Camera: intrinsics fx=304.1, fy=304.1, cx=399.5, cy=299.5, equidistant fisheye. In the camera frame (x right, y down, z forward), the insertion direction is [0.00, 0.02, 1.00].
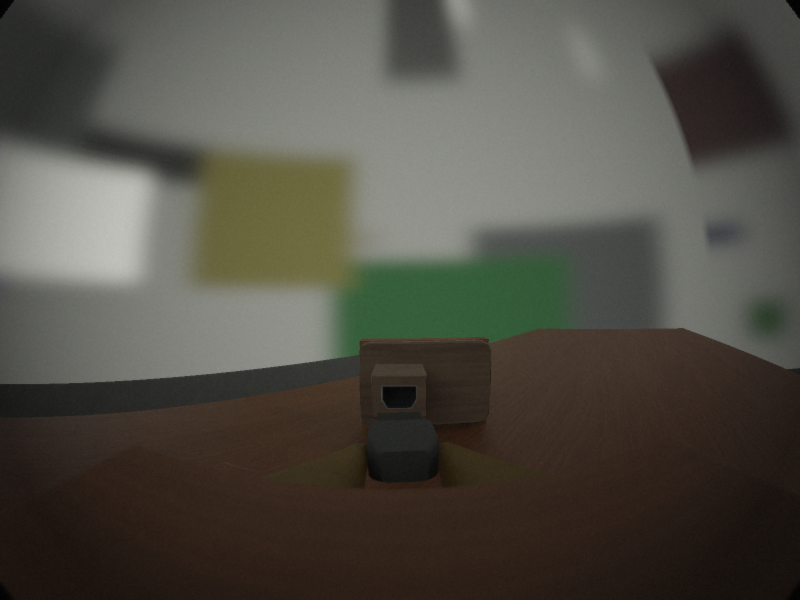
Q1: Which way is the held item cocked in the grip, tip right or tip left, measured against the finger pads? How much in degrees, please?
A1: 3 degrees left

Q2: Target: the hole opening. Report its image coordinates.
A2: [399, 397]

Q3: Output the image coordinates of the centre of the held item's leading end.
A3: [398, 425]

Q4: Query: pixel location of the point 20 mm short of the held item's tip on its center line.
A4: [401, 445]

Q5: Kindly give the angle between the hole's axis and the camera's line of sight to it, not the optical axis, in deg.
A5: 17

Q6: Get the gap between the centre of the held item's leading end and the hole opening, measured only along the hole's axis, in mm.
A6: 37.8

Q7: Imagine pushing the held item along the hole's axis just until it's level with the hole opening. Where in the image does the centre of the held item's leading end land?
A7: [398, 397]

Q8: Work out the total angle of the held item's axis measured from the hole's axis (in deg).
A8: 3
